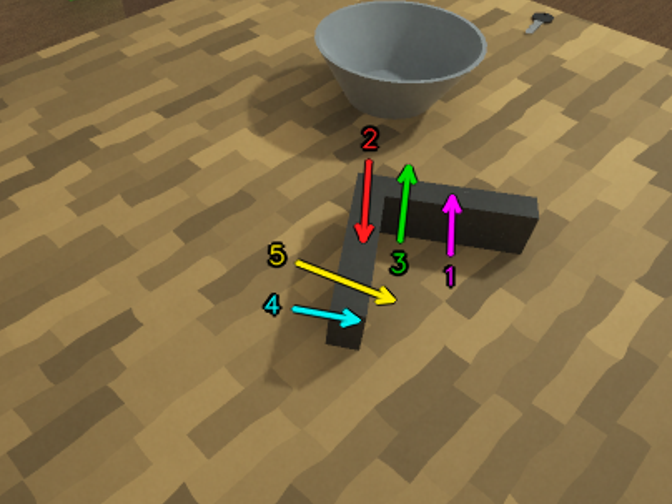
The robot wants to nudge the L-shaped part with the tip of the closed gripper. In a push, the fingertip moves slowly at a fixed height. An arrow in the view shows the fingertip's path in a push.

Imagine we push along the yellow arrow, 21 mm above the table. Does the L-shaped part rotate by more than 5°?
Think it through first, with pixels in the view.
The push goes from (298, 263) to (392, 300).
In the view, it goes mostly right.
The center of mass is at (402, 236). Projected to the push's height, it's at (403, 231).
The push's line passes below the center of mass.
Pushing right, below the center of mass, turns it counterclockwise.
Answer: Yes.
